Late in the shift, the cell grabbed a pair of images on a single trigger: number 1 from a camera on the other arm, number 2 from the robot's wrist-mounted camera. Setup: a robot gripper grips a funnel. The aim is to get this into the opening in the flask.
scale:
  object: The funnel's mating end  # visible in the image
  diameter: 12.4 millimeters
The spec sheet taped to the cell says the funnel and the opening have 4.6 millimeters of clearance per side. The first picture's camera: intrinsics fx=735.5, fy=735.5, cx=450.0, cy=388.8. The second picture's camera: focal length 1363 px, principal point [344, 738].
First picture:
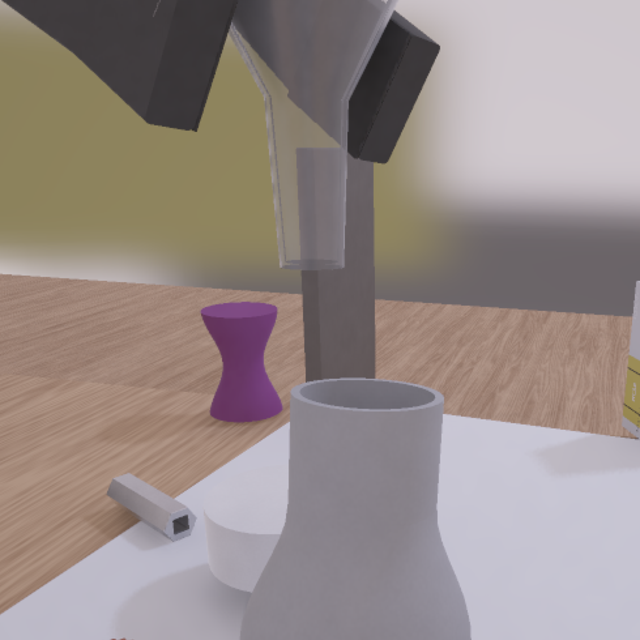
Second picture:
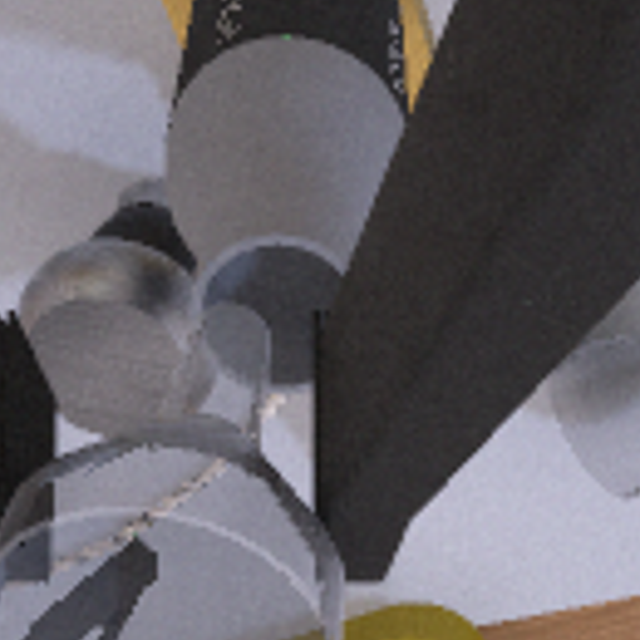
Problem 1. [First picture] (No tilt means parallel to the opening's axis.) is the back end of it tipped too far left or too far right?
left

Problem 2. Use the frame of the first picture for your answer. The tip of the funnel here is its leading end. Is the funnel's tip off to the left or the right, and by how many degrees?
The right, 3°

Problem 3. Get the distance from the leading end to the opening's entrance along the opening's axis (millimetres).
19 mm

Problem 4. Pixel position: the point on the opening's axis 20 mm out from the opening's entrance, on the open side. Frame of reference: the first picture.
[373, 267]

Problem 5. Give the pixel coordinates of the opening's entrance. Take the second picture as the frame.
[279, 318]

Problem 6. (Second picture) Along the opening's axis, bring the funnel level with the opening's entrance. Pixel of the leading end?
[240, 259]

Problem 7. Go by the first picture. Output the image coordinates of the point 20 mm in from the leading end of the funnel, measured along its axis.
[307, 132]

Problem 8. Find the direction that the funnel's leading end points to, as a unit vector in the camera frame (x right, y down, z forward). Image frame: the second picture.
[0.08, -0.74, 0.67]

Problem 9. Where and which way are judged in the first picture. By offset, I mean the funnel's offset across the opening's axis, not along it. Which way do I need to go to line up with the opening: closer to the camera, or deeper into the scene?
Closer to the camera.

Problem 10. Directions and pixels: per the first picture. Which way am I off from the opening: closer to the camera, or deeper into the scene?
Deeper into the scene.

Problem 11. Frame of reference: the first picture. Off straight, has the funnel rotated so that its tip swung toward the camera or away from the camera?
Away from the camera

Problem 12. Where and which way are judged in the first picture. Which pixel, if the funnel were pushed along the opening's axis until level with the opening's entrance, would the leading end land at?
[308, 387]

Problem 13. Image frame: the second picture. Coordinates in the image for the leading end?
[232, 339]

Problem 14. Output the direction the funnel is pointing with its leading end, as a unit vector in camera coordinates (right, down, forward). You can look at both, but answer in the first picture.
[-0.02, 0.97, 0.26]

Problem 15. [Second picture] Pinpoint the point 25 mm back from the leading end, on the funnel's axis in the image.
[202, 460]

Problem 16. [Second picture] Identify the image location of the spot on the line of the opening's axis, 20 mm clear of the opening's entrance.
[274, 402]

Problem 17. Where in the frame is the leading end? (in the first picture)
[312, 266]

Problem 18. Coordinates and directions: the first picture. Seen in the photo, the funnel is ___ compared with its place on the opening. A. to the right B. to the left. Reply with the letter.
B

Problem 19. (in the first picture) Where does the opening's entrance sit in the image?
[368, 393]
